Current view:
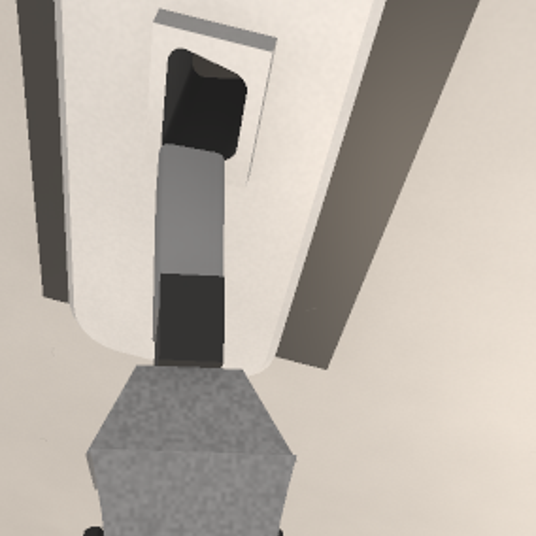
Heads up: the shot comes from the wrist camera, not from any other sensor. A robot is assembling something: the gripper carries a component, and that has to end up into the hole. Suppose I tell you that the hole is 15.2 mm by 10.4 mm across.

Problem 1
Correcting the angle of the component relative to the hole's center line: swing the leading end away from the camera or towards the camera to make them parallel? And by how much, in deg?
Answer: 18° away

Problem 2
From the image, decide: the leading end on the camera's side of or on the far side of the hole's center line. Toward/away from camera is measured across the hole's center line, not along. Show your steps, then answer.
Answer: Leading end at (189,173), hole at (202,112)
Gap along the axis ≈ 3.5 mm
Pushed straight in, it lands at (195,156)
Its miss has a component of 43.4 px away from the camera
Scale that way ≈ 6.58 px/mm
Offset = 43.4 / 6.58 = 6.6 mm
=> Far side

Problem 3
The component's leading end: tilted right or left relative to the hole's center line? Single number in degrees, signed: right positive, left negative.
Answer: -17
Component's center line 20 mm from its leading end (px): (186,315)
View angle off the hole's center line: 36°
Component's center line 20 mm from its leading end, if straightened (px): (151,278)
